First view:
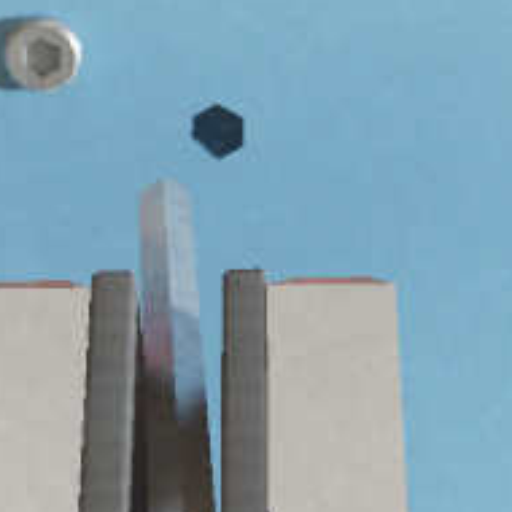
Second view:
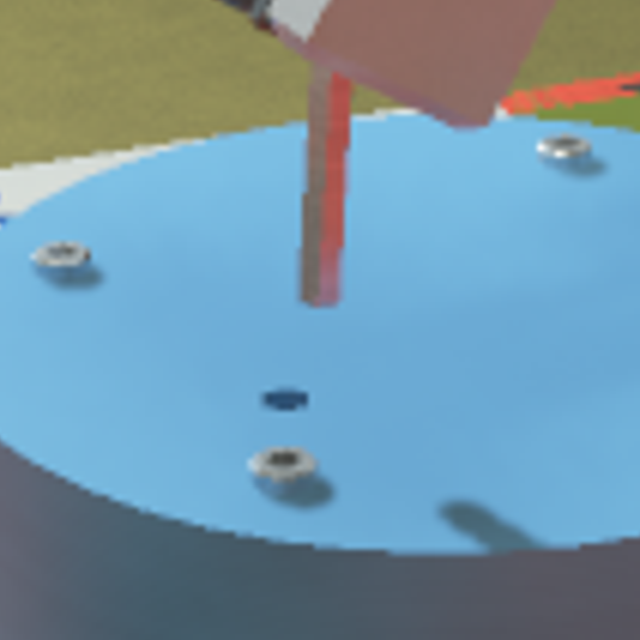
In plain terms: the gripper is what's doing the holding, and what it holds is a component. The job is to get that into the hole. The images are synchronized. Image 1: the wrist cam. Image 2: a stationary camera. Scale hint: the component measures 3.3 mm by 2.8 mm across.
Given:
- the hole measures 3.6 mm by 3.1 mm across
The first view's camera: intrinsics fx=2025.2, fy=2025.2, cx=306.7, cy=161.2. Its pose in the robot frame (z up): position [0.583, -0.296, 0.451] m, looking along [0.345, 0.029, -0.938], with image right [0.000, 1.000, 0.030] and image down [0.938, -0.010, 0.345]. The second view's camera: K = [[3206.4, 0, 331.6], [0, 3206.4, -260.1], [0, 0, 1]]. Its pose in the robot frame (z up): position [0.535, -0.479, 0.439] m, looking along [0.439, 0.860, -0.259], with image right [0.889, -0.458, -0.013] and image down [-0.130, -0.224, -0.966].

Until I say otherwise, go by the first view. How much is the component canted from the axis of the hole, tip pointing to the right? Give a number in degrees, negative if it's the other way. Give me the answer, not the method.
-4
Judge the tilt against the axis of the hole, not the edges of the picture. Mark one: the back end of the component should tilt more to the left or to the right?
left
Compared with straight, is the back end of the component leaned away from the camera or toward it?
Away from the camera
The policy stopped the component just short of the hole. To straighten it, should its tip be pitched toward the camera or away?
Its tip should be pitched away from the camera.
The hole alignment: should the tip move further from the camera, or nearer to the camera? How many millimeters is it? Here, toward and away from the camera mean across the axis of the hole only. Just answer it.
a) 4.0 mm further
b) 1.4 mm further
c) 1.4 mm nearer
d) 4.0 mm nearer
c
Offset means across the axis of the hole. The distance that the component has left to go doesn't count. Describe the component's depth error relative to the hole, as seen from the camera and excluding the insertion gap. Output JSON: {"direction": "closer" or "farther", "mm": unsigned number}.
{"direction": "farther", "mm": 1.4}
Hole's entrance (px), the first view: (217, 132)
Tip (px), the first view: (164, 202)
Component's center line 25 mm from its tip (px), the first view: (178, 459)
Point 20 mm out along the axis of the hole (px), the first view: (212, 264)
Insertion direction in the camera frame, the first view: [-0.03, -0.35, 0.94]
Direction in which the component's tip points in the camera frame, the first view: [-0.09, -0.44, 0.89]
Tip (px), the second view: (318, 301)
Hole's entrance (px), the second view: (285, 399)
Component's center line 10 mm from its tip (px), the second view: (326, 158)
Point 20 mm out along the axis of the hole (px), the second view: (280, 128)
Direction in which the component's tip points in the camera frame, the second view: [-0.06, 0.99, 0.16]
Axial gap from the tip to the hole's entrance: 8.3 mm
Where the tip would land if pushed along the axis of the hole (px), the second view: (320, 412)
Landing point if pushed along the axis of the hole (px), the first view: (169, 151)
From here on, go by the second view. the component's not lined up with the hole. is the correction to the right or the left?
to the left
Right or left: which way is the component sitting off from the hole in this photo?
right
